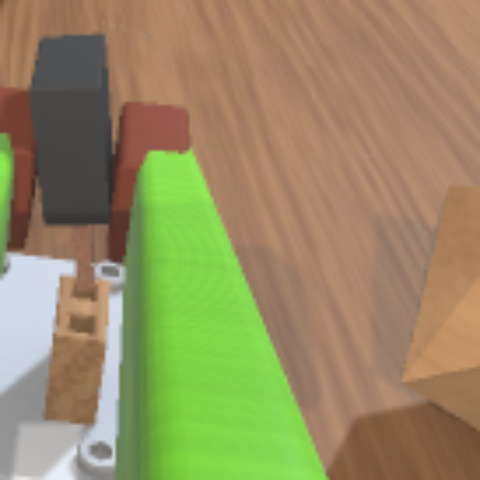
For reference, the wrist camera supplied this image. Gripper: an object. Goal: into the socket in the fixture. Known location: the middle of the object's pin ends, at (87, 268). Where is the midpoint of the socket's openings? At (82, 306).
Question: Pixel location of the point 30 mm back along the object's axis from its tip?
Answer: (70, 82)
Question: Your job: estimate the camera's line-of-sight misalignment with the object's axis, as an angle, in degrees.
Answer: 55°
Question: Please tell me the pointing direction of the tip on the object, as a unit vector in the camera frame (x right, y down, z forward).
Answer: [0.11, 0.88, 0.46]
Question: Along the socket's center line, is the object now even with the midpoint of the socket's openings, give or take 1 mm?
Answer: no
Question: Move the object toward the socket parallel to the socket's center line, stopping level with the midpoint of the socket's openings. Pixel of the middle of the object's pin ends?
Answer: (82, 309)
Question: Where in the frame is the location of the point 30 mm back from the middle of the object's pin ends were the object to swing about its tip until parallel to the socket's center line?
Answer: (110, 83)
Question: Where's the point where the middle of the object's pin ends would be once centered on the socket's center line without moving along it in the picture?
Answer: (87, 265)
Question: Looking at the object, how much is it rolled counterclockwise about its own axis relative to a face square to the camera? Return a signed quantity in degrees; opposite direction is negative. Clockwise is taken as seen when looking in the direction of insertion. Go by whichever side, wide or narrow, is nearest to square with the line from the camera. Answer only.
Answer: -6
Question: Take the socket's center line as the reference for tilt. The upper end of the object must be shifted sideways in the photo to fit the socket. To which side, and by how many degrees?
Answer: Right, 10°
